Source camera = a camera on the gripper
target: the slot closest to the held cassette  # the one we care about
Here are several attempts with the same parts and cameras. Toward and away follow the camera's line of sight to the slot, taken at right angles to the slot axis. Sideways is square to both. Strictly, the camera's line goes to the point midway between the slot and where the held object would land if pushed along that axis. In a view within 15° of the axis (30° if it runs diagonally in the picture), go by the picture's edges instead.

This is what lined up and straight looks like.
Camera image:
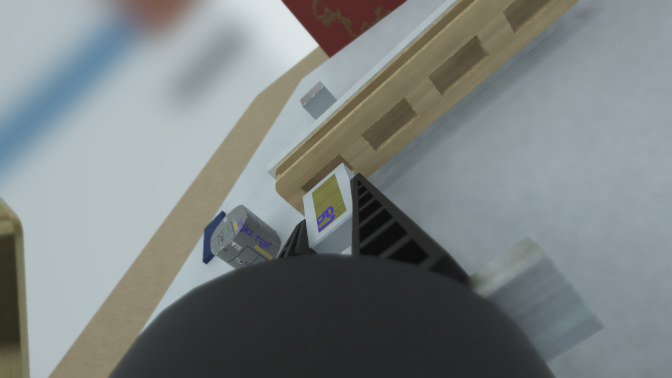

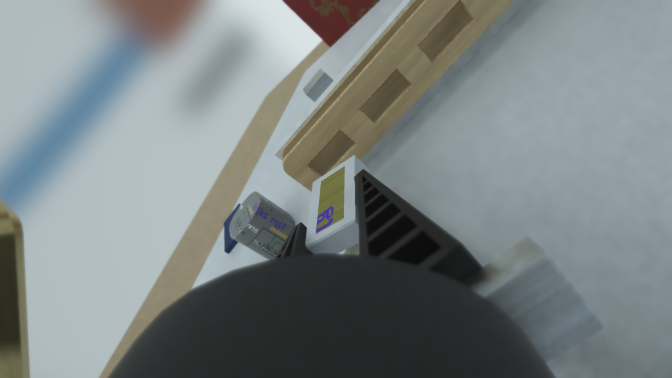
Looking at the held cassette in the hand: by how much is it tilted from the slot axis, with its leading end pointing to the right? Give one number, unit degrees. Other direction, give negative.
+13
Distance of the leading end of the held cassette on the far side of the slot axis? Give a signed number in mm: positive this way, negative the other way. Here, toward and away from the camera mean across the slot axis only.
+2
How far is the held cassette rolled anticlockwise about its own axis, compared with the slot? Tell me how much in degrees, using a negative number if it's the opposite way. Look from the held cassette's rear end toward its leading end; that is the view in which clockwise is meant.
-6
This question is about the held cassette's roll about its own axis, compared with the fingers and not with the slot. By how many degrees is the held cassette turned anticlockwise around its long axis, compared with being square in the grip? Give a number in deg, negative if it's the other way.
0
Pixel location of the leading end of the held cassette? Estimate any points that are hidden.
x=340, y=175

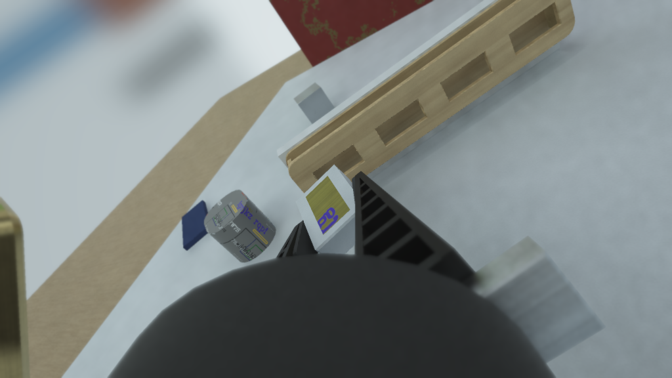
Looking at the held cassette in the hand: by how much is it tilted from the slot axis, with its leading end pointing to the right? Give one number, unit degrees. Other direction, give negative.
-4
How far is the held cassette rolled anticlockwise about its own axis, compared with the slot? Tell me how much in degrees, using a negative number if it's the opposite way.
+8
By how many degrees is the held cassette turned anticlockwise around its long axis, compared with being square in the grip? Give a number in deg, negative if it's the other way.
0
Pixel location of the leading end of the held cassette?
x=322, y=189

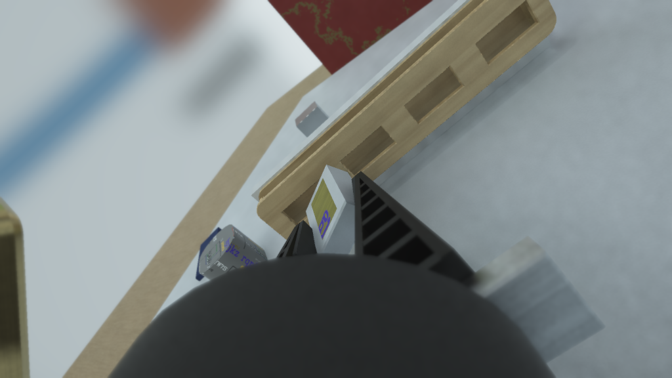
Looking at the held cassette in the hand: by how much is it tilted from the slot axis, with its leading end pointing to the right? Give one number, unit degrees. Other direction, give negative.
-5
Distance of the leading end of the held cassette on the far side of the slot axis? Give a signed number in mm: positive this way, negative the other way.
-11
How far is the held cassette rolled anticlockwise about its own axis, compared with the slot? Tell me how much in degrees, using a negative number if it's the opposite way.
+24
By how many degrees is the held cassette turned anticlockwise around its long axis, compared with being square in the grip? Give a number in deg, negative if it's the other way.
+24
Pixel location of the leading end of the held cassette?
x=326, y=191
